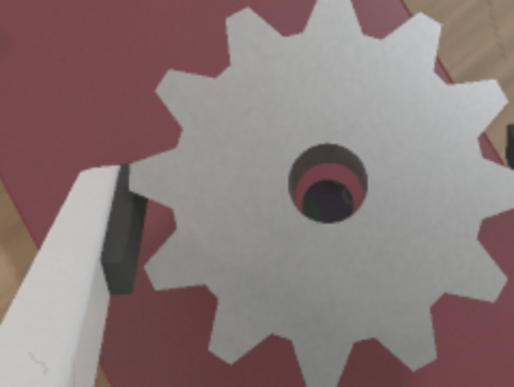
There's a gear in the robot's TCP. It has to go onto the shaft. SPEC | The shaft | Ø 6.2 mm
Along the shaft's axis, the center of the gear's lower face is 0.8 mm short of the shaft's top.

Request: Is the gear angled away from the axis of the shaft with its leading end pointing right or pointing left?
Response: right
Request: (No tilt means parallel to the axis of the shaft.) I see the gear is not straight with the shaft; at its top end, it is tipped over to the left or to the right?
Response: It is tipped to the left.
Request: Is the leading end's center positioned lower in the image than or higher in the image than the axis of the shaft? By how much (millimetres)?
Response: higher, 0.9 mm
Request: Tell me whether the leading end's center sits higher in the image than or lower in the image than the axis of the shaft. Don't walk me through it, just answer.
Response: higher
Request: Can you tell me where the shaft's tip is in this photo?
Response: x=327, y=205
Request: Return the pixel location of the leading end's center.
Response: x=329, y=197
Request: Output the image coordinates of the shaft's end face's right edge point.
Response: x=353, y=205
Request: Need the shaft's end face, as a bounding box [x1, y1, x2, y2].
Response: [301, 179, 353, 231]
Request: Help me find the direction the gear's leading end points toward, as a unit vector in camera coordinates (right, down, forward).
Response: [0.02, 0.17, 0.99]
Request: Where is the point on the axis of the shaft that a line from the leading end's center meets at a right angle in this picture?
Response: x=327, y=204
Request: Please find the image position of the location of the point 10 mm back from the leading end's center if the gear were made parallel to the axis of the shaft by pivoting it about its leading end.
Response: x=331, y=189
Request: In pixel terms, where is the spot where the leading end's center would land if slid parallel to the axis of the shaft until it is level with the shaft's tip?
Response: x=329, y=197
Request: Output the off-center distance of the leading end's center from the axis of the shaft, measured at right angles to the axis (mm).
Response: 0.9 mm
